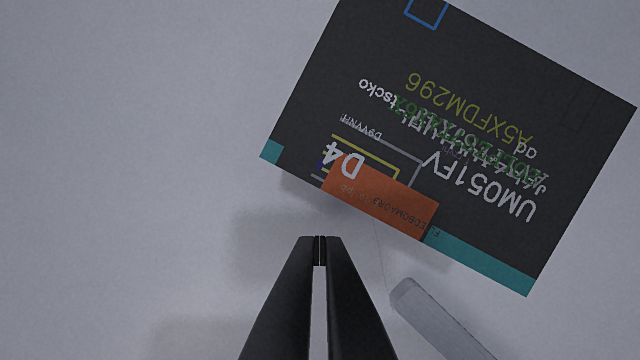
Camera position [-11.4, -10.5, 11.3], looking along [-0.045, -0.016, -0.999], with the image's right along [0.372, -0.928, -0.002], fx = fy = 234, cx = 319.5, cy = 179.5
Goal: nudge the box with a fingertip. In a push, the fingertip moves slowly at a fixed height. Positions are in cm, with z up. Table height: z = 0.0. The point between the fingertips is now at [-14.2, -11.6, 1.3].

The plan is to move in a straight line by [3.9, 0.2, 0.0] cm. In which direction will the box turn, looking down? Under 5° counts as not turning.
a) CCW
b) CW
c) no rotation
b

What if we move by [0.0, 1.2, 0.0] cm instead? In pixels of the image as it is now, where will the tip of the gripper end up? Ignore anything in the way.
[294, 229]
